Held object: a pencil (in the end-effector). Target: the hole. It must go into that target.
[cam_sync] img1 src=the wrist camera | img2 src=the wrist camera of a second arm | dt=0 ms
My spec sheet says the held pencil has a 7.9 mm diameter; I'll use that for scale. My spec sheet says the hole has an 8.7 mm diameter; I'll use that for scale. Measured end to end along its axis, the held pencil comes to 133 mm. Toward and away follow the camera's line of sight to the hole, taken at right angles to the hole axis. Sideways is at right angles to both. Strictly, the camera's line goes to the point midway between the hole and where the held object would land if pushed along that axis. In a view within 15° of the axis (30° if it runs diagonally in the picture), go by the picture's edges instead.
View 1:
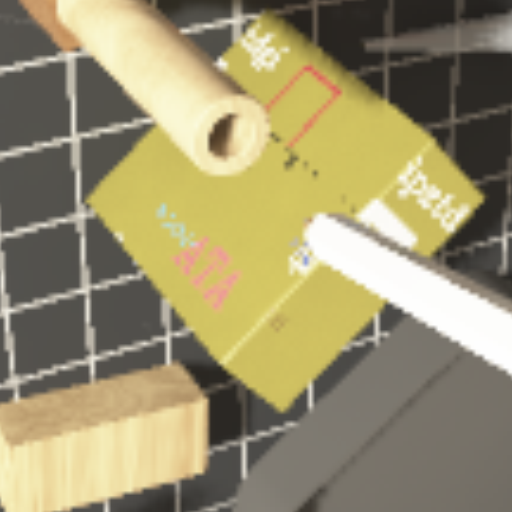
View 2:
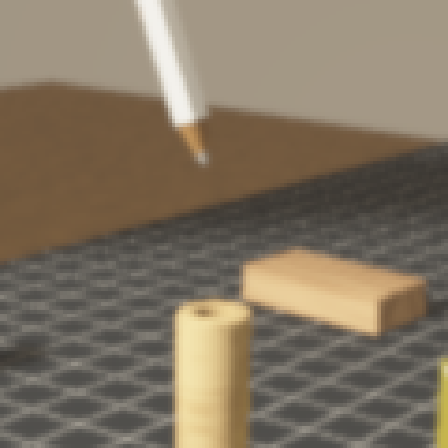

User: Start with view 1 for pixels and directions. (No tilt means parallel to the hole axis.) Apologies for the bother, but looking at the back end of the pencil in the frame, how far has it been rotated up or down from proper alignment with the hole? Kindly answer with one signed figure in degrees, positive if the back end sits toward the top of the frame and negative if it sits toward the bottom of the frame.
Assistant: +6°
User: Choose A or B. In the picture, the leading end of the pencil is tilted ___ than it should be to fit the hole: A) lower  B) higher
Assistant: A
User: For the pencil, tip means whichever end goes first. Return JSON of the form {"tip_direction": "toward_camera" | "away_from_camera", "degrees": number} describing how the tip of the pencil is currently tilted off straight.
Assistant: {"tip_direction": "away_from_camera", "degrees": 18}
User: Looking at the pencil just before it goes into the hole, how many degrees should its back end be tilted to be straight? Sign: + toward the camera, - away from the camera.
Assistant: -18°
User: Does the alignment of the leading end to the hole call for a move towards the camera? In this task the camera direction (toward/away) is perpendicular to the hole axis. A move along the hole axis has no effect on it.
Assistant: no
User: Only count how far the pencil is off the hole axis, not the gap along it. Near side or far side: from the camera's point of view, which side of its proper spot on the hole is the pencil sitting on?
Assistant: Near side
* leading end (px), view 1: (305, 221)
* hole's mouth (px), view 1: (232, 137)
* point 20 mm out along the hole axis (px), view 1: (283, 186)
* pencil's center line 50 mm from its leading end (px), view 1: (440, 297)
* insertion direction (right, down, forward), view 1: [-0.55, -0.45, 0.71]
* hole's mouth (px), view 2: (215, 311)
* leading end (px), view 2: (205, 163)
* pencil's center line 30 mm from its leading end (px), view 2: (164, 27)
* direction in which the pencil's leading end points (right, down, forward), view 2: [0.27, 0.95, 0.13]
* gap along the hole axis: 33 mm
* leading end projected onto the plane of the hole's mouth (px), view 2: (202, 313)
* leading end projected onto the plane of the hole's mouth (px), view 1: (217, 135)
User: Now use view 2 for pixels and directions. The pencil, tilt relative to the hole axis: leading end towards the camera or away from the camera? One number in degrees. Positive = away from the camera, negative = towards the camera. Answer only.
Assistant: -7
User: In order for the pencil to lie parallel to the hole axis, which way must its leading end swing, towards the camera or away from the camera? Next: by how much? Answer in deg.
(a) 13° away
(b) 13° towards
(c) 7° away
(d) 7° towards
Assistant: c
